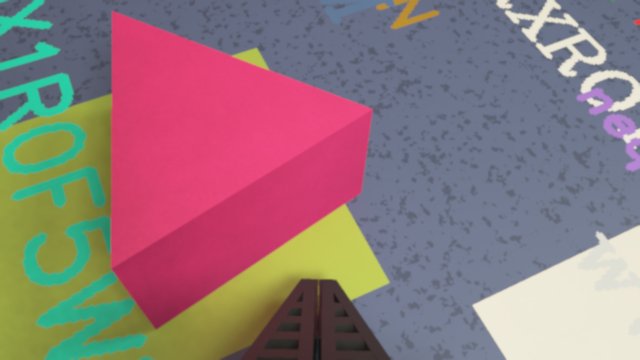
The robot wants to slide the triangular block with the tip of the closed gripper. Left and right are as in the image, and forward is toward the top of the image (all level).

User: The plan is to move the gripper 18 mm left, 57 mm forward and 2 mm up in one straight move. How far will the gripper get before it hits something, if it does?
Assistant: About 18 mm
